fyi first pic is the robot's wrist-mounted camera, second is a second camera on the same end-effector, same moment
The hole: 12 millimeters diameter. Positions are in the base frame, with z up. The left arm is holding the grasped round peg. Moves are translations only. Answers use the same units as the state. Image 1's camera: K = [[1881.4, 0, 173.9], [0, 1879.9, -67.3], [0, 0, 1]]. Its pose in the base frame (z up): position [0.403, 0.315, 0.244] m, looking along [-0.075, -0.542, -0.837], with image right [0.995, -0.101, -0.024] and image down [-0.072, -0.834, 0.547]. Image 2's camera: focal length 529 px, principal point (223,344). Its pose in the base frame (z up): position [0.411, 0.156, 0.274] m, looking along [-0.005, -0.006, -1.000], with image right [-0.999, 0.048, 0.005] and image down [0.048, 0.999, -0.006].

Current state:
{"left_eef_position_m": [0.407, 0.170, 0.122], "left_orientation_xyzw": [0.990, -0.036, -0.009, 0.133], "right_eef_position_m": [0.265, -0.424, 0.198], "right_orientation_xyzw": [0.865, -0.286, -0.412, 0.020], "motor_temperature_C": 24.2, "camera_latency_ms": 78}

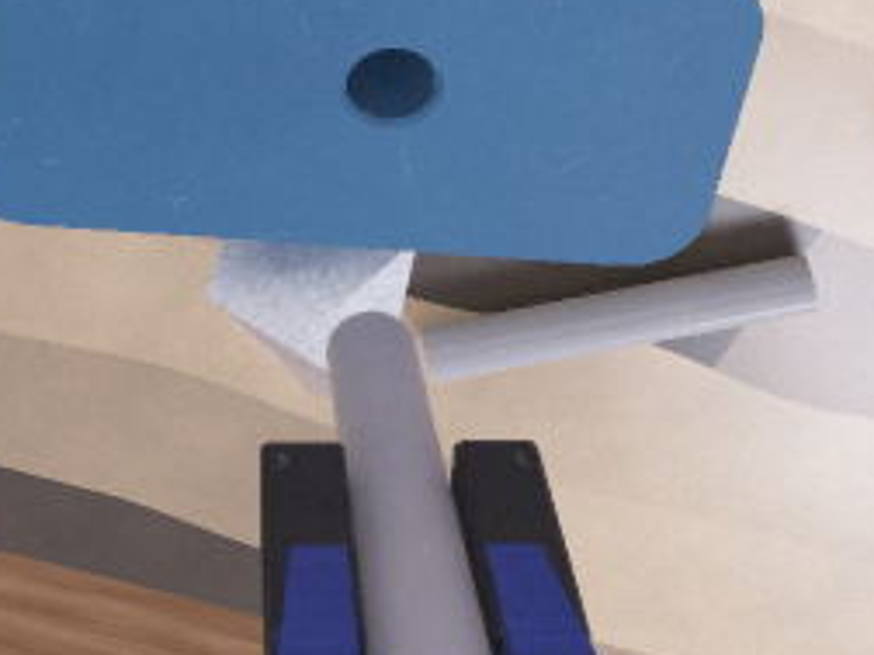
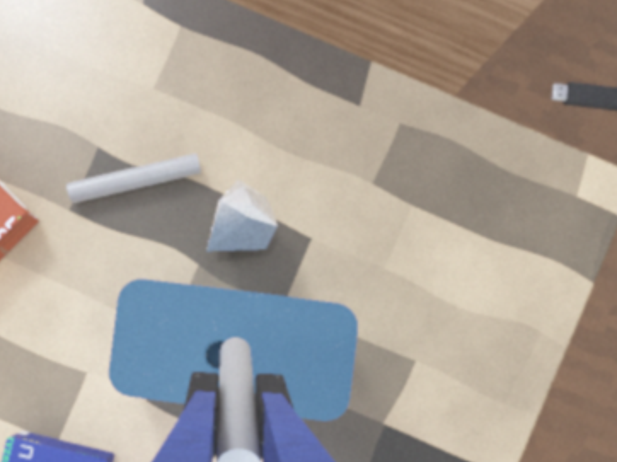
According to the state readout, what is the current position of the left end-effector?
[0.407, 0.170, 0.122]

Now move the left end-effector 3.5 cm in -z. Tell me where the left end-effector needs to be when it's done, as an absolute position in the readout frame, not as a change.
[0.407, 0.170, 0.087]
